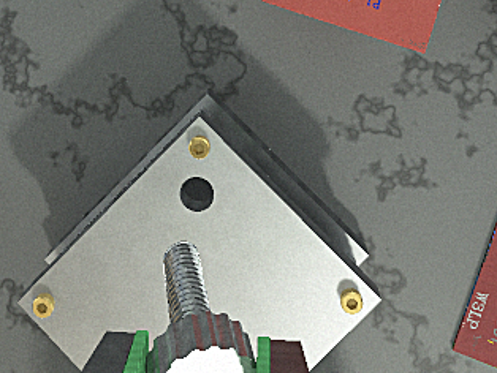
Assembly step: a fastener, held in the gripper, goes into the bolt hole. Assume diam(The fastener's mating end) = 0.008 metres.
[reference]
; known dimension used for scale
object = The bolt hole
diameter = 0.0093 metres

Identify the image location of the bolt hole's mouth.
(196,194)

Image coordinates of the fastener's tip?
(180,257)

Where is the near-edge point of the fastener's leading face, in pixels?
(185,240)

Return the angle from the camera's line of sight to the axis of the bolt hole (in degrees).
30

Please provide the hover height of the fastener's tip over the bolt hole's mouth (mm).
24.9

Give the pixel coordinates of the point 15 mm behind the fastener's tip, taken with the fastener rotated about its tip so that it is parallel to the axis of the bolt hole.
(167,310)

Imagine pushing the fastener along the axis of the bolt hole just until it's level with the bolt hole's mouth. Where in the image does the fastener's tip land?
(196,194)

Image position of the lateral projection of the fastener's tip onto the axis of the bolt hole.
(180,257)

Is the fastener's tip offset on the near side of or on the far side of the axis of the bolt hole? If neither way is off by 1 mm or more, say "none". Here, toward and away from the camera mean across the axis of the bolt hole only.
none

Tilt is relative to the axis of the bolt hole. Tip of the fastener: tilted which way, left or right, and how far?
18° to the left

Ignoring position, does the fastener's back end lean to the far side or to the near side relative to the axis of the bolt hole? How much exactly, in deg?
1° to the far side

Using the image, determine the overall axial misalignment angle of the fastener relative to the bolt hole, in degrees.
18
